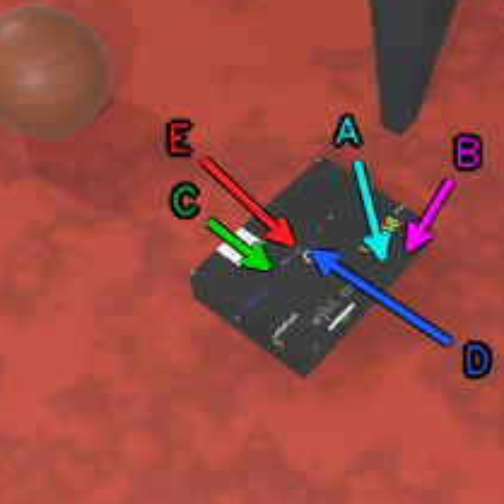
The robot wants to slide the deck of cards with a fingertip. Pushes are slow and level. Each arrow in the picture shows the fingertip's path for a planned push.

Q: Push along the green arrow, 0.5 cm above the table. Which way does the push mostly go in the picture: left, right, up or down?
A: right

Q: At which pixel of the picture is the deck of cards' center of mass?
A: (313, 259)

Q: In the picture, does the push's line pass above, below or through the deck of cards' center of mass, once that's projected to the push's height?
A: Below it

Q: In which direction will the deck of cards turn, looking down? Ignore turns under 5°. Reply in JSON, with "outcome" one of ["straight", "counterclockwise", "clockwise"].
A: {"outcome": "counterclockwise"}
